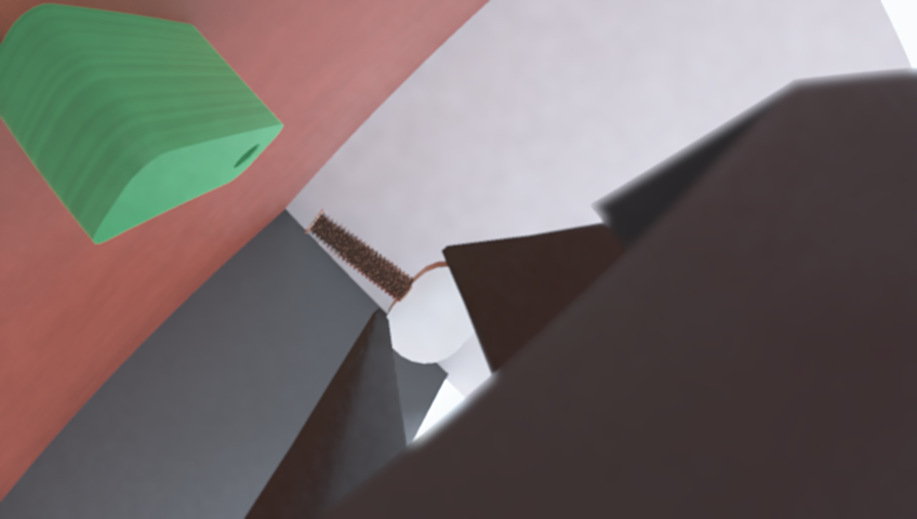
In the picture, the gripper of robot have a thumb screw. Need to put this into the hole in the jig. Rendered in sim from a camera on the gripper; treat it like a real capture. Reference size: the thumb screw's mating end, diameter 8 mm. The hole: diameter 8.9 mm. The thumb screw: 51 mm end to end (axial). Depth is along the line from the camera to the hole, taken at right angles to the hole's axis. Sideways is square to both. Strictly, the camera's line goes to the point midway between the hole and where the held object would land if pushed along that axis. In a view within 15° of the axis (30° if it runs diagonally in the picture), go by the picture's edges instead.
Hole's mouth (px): (246, 156)
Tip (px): (313, 220)
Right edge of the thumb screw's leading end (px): (322, 208)
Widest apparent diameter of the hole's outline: 35 px
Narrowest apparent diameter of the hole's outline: 6 px
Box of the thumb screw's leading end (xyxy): [304, 208, 322, 232]
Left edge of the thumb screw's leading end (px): (304, 232)
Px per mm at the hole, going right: 3.9
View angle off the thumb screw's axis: 89°
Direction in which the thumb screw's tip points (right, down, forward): [-0.76, -0.60, -0.25]
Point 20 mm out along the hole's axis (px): (298, 212)
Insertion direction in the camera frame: [-0.66, -0.71, -0.23]
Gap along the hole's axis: 24 mm
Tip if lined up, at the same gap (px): (309, 224)
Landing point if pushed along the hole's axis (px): (250, 152)
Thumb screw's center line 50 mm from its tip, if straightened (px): (444, 353)
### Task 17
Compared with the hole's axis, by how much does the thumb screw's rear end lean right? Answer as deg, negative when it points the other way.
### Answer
9
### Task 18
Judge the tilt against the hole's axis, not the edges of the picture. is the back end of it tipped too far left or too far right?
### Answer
right
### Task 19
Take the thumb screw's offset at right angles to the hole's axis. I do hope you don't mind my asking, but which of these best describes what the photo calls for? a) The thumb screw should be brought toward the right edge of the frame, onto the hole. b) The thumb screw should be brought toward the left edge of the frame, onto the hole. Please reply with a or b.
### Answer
b
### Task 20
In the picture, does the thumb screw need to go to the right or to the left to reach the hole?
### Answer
It needs to go to the left.
